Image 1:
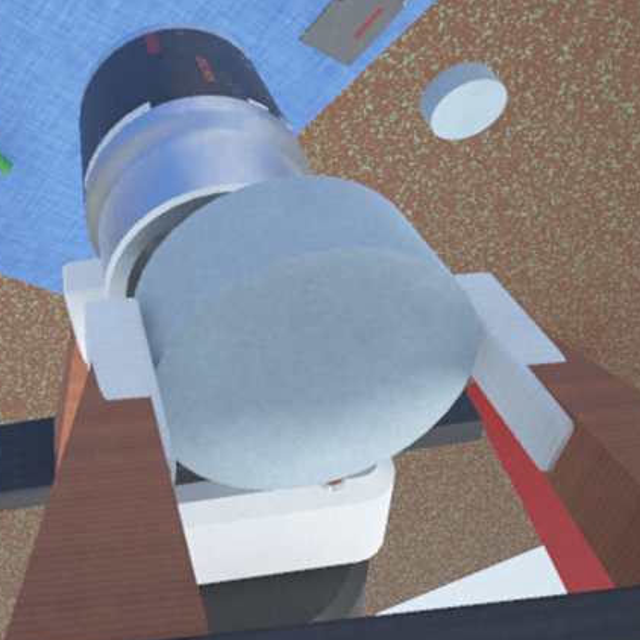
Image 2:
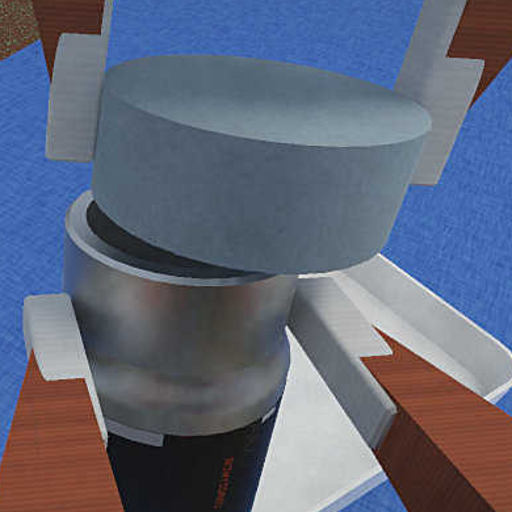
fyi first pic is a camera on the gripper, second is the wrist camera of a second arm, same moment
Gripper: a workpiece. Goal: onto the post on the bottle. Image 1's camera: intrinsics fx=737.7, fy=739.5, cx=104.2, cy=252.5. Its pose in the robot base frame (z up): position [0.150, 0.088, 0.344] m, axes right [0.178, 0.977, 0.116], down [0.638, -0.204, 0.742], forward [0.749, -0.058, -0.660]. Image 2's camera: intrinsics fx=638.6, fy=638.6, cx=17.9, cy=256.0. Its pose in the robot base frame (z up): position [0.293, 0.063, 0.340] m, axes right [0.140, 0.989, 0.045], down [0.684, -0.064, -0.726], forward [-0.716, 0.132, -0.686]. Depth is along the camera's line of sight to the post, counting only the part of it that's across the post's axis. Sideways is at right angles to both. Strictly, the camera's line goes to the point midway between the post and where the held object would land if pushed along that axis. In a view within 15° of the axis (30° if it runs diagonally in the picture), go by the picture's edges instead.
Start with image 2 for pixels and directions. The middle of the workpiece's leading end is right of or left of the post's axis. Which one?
Right

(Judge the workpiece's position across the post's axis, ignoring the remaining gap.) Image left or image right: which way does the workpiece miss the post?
Image right

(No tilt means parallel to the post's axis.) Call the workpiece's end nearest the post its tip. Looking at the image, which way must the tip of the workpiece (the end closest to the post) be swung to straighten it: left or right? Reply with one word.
right

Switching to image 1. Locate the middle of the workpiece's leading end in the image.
(275, 301)

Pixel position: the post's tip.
(224, 290)

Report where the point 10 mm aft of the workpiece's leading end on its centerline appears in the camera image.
(300, 354)

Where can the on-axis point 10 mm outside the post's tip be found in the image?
(239, 341)

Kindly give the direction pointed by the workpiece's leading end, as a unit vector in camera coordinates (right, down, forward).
[-0.11, -0.57, 0.81]

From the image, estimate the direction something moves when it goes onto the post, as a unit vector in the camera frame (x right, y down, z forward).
[-0.06, -0.58, 0.81]

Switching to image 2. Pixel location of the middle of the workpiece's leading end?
(231, 200)

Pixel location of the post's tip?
(182, 218)

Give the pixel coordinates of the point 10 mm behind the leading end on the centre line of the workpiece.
(248, 129)

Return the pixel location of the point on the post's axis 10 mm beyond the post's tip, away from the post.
(191, 150)

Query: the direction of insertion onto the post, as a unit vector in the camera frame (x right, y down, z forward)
[0.00, 0.86, 0.50]

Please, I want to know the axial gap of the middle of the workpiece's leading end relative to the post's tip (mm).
2.8

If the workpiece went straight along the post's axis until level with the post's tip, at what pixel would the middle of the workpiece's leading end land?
(228, 219)

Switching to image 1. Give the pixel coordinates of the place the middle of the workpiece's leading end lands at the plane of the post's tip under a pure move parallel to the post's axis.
(270, 288)
